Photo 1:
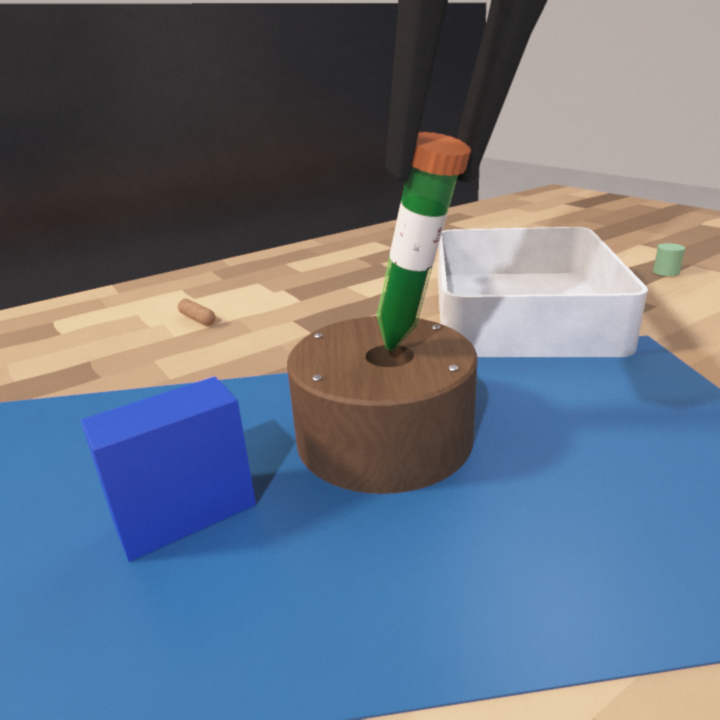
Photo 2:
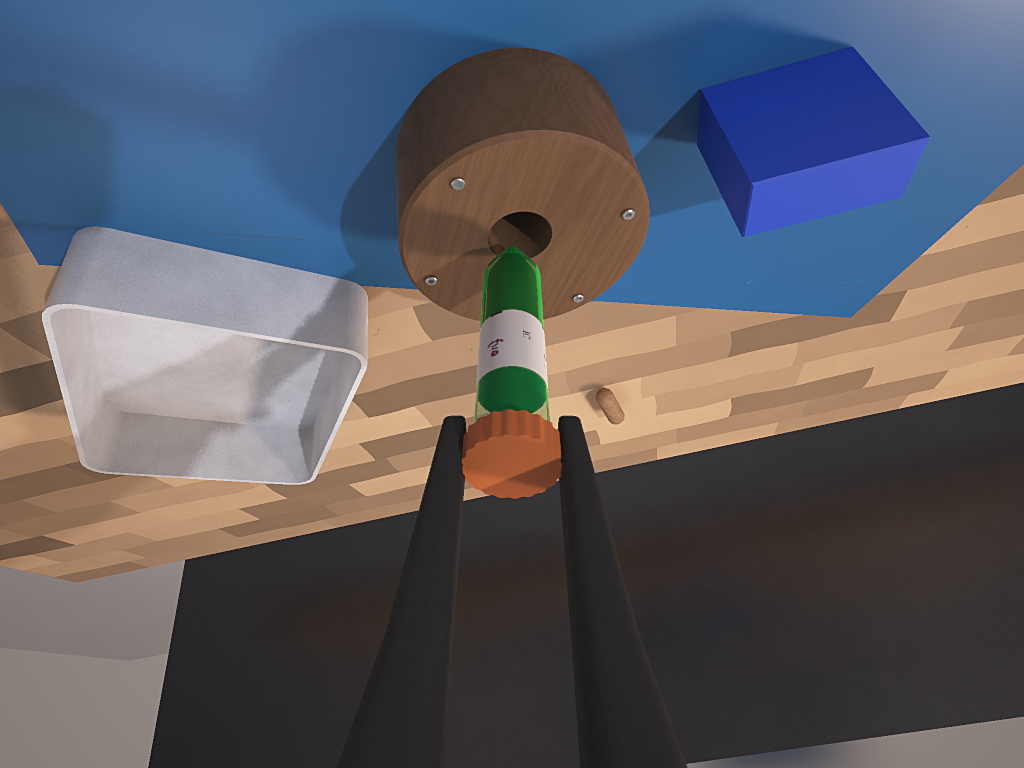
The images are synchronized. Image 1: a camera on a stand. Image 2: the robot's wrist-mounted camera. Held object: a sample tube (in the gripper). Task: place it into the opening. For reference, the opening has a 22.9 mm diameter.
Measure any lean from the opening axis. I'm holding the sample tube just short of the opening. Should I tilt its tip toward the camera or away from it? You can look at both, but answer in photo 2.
Toward the camera.
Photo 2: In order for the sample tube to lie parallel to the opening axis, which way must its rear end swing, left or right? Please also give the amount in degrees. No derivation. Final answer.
right, 5.0°
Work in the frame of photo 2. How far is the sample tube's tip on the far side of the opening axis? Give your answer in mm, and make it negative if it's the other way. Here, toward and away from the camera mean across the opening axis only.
5.3
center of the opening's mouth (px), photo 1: [389, 355]
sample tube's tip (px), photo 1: [390, 347]
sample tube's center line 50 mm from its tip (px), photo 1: [412, 255]
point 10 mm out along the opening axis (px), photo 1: [389, 336]
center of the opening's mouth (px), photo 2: [520, 237]
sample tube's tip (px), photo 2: [512, 251]
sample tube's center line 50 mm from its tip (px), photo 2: [512, 339]
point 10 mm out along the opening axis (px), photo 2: [523, 258]
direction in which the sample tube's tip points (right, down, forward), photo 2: [0.00, -0.68, 0.73]
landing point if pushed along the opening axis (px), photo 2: [511, 250]
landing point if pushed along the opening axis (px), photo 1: [390, 349]
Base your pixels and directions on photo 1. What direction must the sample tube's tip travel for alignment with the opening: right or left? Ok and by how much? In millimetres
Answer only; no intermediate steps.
left, 0.5 mm
